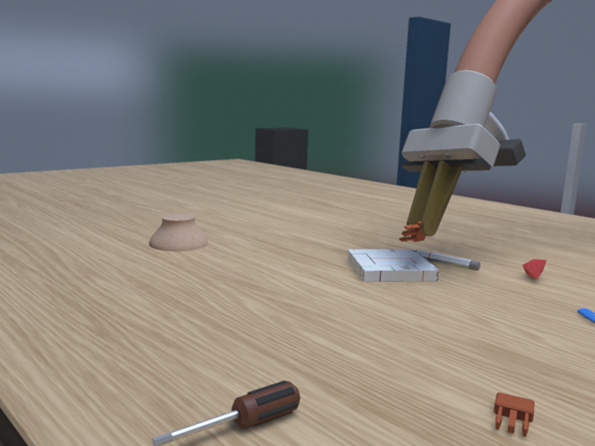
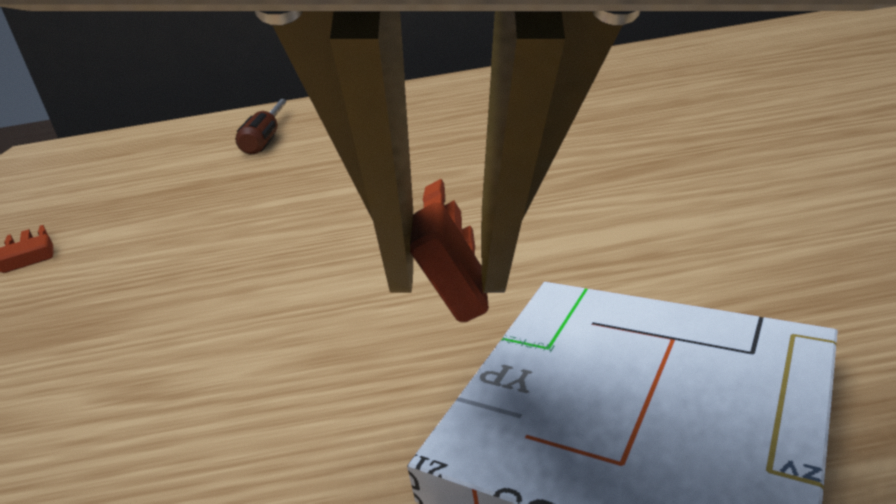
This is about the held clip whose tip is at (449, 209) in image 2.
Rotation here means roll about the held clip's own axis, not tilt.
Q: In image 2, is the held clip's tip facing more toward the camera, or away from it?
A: Away
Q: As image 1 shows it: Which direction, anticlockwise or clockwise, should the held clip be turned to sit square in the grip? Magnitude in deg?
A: 30° anticlockwise
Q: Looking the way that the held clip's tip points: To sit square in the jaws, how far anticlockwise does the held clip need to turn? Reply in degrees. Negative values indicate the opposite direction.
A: -30
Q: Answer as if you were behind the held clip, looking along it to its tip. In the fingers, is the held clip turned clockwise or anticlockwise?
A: Anticlockwise
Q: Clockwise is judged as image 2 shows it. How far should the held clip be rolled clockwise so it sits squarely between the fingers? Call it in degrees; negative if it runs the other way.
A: 30
